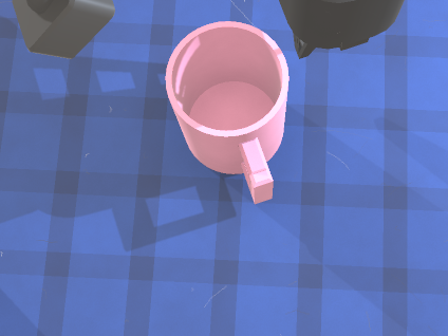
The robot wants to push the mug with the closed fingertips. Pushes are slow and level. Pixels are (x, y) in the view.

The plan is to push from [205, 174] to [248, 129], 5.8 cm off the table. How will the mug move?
It slides, and turns counterclockwise by about 25° (seen from above).
